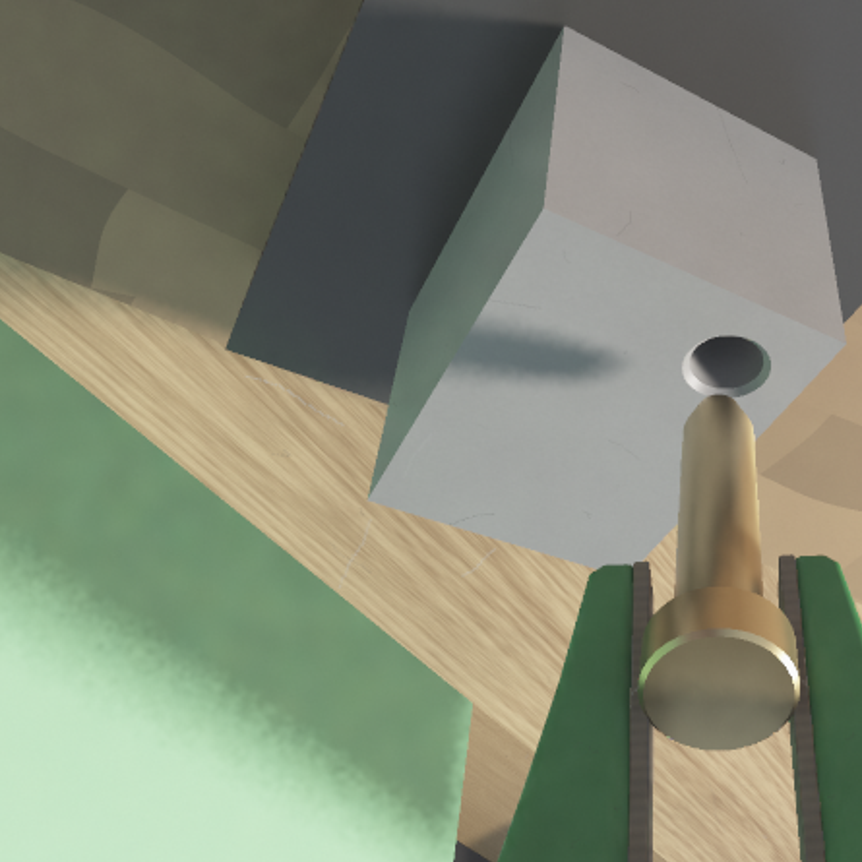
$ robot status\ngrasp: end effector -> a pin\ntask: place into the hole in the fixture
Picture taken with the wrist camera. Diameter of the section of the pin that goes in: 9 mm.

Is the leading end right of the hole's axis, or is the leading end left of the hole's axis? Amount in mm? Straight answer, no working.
1.5 mm left
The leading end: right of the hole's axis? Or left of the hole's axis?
Left
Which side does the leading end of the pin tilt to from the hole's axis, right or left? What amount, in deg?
1° right
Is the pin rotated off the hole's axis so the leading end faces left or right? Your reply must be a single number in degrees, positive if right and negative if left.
1
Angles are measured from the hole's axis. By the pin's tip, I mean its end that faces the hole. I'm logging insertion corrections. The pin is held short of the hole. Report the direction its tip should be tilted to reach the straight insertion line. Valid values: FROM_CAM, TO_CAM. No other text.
TO_CAM
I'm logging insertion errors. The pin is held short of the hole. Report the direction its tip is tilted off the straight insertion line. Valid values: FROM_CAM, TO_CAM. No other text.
FROM_CAM
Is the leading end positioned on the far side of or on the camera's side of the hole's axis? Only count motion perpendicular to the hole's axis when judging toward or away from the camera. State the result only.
Far side
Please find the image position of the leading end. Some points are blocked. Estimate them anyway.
(718, 414)
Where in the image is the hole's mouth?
(726, 367)
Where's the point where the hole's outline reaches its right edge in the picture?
(764, 365)
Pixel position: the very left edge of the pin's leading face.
(695, 415)
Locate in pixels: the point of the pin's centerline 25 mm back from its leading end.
(718, 521)
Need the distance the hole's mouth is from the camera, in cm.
14.9 cm
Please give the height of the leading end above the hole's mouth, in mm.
7.4
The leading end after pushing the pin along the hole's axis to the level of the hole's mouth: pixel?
(716, 373)
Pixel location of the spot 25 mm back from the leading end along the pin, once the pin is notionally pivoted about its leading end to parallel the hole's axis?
(726, 572)
